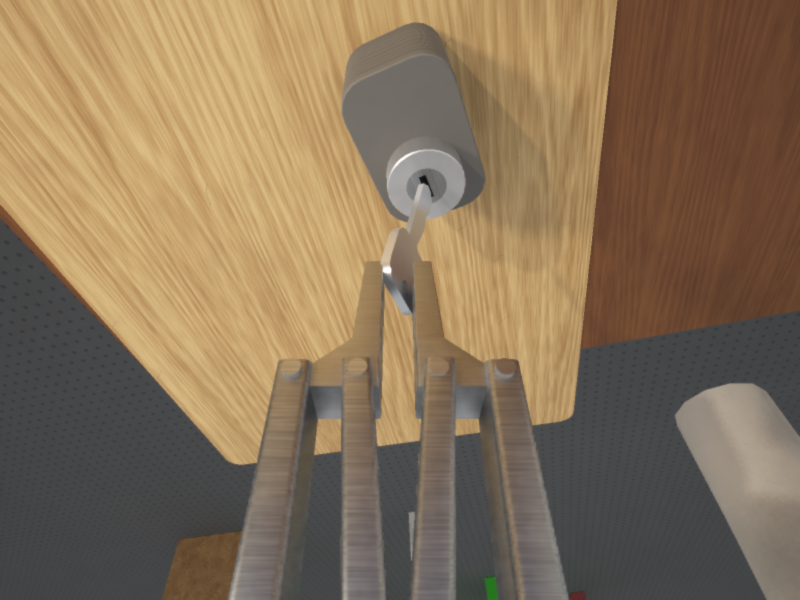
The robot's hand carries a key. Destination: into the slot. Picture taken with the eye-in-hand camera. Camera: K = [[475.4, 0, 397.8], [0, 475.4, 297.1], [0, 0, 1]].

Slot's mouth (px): (426, 186)
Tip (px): (426, 189)
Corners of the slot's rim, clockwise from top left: (418, 177), (425, 174), (434, 196), (427, 198)
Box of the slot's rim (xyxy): [418, 174, 434, 198]
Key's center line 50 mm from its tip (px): (400, 285)
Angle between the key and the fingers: 11.2°
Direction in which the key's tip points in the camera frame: [0.19, -0.73, 0.66]
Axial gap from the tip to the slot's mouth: 1.9 mm
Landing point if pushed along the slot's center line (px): (426, 186)
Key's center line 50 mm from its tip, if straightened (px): (440, 277)
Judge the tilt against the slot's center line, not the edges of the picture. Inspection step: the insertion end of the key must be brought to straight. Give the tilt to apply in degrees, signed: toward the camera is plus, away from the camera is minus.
-2.5°
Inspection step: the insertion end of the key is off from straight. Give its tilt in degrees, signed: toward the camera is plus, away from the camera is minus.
2.5°
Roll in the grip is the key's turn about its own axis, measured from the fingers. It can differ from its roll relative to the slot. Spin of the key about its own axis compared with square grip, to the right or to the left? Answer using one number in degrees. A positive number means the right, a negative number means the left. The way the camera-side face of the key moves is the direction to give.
-23.3
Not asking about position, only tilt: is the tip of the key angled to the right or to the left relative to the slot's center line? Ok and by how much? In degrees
Right, 14.1°
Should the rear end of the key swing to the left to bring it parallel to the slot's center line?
No
